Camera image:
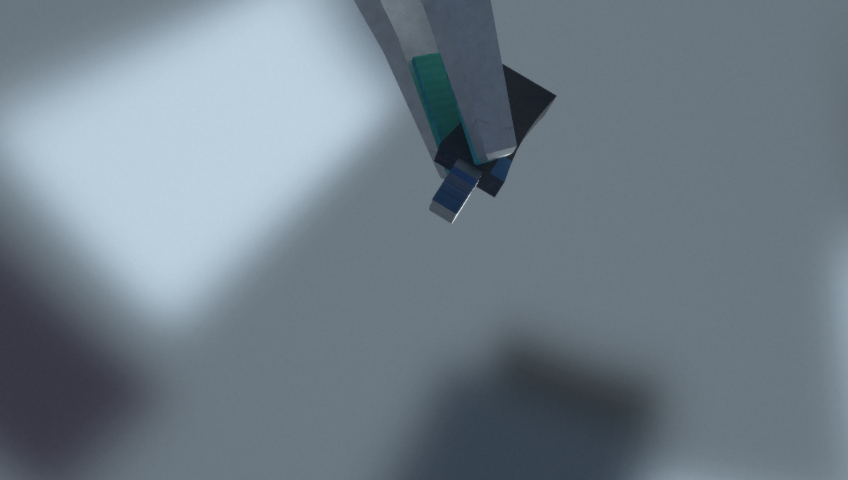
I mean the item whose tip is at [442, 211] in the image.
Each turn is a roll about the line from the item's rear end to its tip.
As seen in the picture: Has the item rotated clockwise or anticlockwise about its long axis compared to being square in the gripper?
Anticlockwise

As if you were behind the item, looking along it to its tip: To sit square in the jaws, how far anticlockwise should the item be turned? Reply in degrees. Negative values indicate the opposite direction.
19

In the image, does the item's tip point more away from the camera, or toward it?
Toward
